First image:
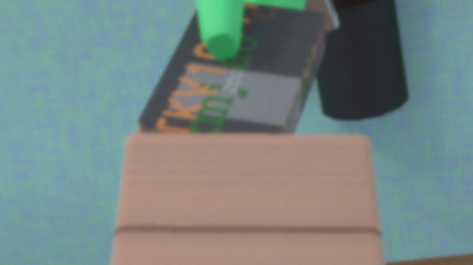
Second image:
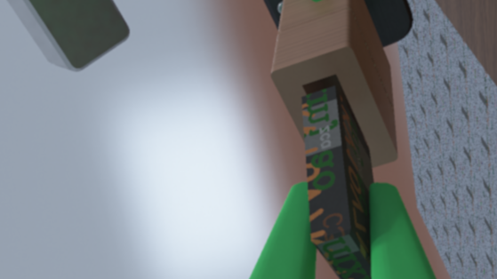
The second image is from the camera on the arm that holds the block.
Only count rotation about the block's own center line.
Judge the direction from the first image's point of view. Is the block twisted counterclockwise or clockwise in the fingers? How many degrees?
21 degrees clockwise
